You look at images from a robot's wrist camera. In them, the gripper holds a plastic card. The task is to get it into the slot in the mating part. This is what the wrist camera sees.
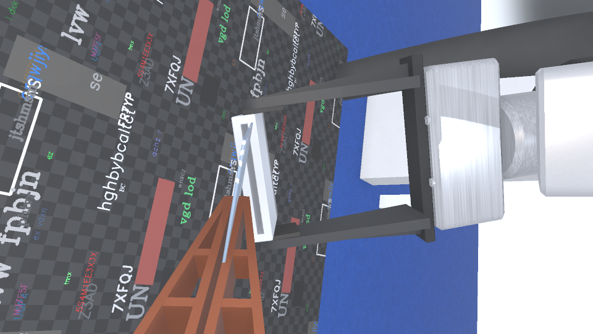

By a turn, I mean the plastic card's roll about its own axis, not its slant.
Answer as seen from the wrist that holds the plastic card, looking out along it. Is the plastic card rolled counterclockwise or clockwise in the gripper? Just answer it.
clockwise

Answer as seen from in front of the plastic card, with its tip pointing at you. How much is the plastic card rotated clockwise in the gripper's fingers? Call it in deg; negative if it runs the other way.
-10

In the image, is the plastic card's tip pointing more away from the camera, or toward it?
away
